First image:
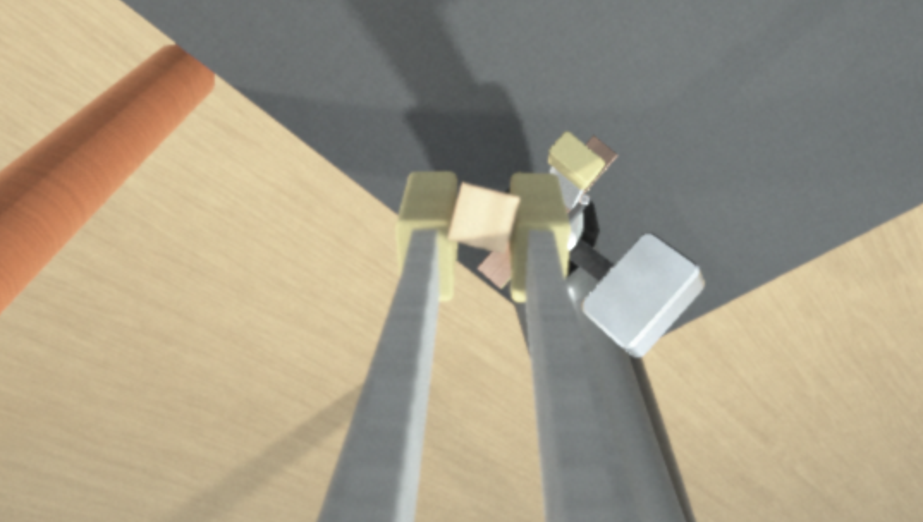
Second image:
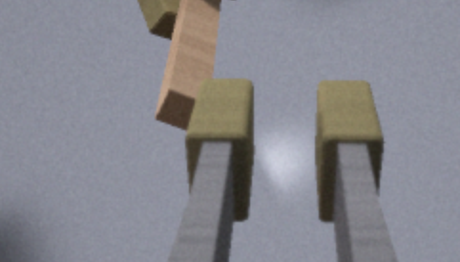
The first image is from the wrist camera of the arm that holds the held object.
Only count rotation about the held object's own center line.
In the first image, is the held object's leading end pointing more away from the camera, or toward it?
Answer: Away
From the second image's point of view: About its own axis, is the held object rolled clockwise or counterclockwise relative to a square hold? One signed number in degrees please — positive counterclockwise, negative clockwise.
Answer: 14
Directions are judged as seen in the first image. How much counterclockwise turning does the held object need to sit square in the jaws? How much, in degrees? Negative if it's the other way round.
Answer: 14
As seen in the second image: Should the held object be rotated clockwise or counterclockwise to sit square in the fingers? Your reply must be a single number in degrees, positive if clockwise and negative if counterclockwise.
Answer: 14
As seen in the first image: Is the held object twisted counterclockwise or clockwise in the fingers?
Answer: Clockwise
